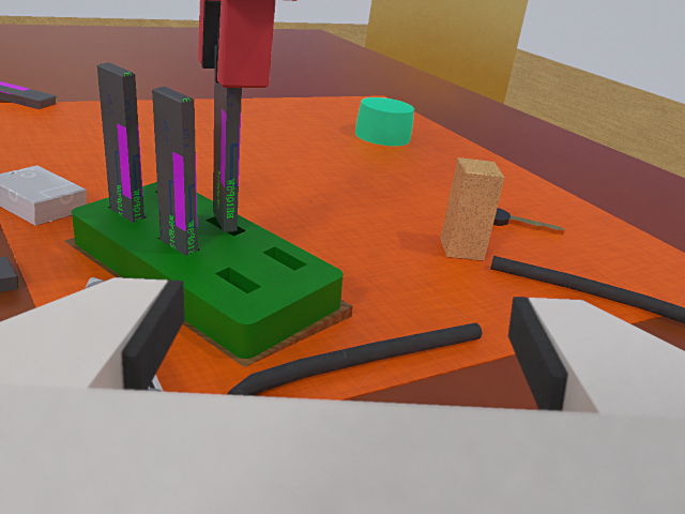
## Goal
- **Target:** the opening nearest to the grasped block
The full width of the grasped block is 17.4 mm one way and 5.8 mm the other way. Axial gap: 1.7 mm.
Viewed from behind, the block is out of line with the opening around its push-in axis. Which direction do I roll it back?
Counterclockwise
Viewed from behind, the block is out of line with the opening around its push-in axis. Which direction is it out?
Clockwise
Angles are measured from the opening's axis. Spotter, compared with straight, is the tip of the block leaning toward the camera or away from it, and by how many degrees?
Away from the camera, 3°
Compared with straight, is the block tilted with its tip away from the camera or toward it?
It's tilted with its tip away from the camera.
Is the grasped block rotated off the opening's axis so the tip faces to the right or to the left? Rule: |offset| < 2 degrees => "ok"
ok
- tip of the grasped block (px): (224, 222)
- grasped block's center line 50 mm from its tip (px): (227, 113)
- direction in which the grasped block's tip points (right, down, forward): [-0.10, 0.83, 0.54]
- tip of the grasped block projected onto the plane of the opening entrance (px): (224, 225)
